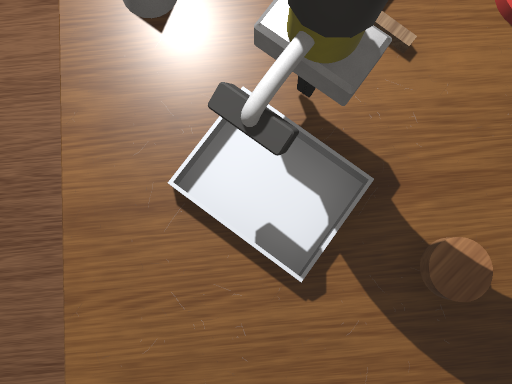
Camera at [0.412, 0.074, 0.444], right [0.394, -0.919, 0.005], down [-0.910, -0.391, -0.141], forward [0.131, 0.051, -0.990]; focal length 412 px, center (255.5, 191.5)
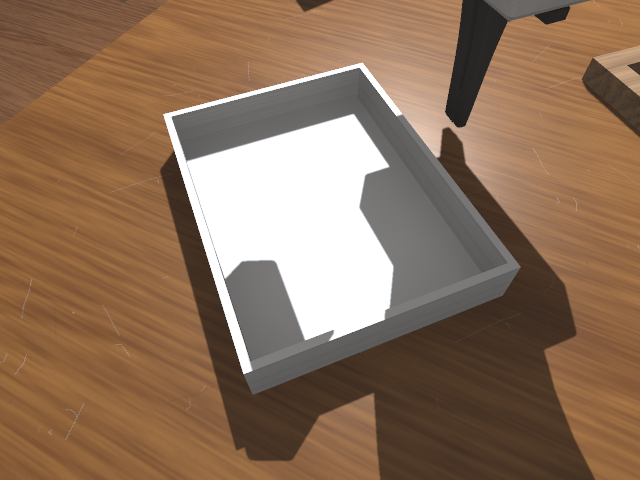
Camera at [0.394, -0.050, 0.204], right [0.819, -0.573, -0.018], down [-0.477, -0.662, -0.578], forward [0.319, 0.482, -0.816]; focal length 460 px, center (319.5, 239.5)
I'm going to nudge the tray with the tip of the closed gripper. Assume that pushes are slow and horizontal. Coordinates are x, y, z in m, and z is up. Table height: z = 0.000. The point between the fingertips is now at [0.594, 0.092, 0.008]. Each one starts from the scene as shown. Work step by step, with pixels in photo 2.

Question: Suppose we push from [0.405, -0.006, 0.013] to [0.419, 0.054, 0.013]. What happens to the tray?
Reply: Center of mass: [318, 203]
Path: [288, 432] to [244, 302]
Looking along the push, its line passes 0.056 m left of the center of mass.
Pushing on the left turns it clockwise.
Answer: It slides, and turns clockwise by about 15° (seen from above).

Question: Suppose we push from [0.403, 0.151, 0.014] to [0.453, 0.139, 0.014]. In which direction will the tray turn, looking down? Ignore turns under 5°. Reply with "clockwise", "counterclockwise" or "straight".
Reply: Center of mass: [318, 203]
Path: [132, 189] to [222, 163]
Looking along the push, its line passes 0.044 m left of the center of mass.
Pushing on the left turns it clockwise.
Answer: clockwise

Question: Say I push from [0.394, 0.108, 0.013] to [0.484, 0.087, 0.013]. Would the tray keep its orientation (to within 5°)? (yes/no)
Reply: Center of mass: [318, 203]
Path: [148, 250] to [318, 196]
The line of the push goes through the center of mass.
That leaves almost no lever to turn it.
Answer: yes

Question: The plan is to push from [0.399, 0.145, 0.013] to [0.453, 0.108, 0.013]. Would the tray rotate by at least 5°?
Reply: Center of mass: [318, 203]
Path: [129, 201] to [249, 198]
Looking along the push, its line passes 0.001 m left of the center of mass.
That leaves almost no lever to turn it.
Answer: No.

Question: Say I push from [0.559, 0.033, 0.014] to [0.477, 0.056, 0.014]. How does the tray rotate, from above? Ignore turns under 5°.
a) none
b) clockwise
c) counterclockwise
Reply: Center of mass: [318, 203]
Path: [489, 193] to [341, 239]
Looking along the push, its line passes 0.031 m left of the center of mass.
Pushing on the left turns it clockwise.
Answer: b

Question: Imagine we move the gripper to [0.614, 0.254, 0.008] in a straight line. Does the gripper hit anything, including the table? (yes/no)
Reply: Path of the gripper's tip: [454, 120] to [332, 4]
Height above the table: 0.008 m to 0.008 m
Nothing is in the way.
Answer: no

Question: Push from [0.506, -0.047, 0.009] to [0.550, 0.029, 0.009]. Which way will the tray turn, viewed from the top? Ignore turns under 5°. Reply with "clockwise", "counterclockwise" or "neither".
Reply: Center of mass: [318, 203]
Path: [539, 372] to [480, 212]
Looking along the push, its line passes 0.086 m right of the center of mass.
Pushing on the right turns it counterclockwise.
Answer: counterclockwise

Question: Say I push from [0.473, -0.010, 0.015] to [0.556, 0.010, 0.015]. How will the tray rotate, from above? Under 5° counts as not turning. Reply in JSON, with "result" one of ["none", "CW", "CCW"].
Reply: Center of mass: [318, 203]
Path: [424, 344] to [519, 224]
Looking along the push, its line passes 0.091 m right of the center of mass.
Pushing on the right turns it counterclockwise.
Answer: {"result": "CCW"}
